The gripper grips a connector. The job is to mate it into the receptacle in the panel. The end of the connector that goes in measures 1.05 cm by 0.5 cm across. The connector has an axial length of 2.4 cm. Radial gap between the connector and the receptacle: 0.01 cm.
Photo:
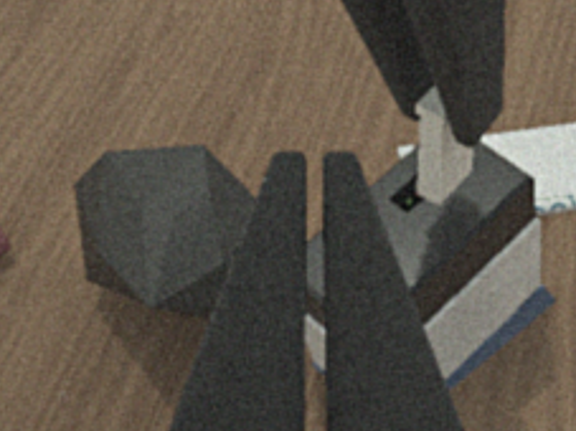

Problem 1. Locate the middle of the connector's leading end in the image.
(444, 182)
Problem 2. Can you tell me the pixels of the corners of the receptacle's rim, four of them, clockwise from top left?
(387, 199), (427, 163), (447, 178), (407, 214)
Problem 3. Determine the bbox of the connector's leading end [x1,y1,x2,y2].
[416, 158, 472, 206]
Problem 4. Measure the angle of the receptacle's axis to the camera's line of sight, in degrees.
35 degrees
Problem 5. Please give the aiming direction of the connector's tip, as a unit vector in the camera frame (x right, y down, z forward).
[0.02, 0.69, 0.73]
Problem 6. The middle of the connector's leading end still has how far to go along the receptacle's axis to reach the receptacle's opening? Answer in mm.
8 mm
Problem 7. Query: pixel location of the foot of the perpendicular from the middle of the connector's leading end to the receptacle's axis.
(413, 164)
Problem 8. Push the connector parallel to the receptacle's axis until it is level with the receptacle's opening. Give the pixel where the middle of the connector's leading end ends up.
(448, 205)
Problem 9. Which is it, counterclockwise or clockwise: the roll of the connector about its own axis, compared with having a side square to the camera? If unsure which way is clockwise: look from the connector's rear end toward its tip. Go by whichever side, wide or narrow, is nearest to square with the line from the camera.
Clockwise
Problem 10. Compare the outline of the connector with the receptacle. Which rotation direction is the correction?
Clockwise
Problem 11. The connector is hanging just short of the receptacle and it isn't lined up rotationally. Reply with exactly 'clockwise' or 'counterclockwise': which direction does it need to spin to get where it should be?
clockwise
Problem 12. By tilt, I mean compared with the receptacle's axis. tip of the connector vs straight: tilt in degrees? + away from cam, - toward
-4°
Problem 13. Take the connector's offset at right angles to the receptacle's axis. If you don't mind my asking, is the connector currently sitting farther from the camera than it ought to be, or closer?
closer
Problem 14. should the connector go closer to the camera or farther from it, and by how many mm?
farther from the camera, 5 mm
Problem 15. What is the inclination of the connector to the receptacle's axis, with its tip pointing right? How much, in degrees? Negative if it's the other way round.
-8
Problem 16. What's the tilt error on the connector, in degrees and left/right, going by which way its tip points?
8° left
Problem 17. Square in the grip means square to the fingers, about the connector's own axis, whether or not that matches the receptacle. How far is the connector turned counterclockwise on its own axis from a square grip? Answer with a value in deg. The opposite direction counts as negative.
0
